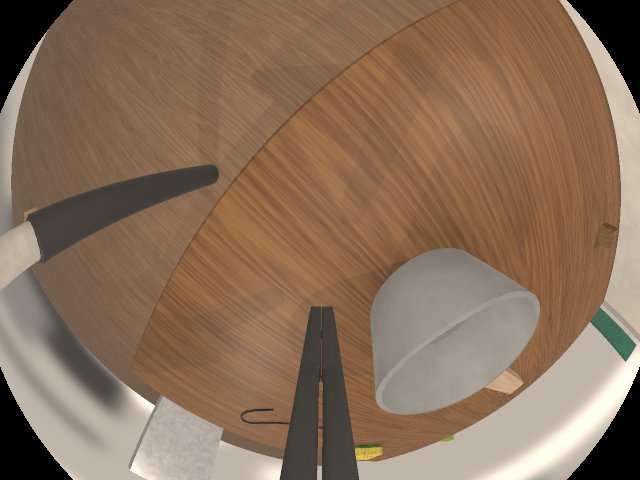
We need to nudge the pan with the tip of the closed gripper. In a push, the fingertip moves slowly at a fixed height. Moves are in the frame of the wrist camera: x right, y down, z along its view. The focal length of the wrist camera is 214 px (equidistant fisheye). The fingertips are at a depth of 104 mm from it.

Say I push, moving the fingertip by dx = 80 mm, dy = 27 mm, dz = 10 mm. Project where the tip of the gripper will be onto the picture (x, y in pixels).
[443, 339]

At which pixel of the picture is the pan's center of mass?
[451, 333]

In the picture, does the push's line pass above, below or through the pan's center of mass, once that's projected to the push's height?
Through it

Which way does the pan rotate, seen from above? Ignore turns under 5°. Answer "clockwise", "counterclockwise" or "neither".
neither

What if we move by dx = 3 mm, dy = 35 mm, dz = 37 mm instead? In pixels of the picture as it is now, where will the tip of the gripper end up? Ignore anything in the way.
[325, 342]

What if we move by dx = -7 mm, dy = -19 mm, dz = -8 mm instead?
[307, 283]

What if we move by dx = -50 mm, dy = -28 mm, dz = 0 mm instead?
[225, 260]

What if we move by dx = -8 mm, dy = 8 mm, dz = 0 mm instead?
[306, 330]
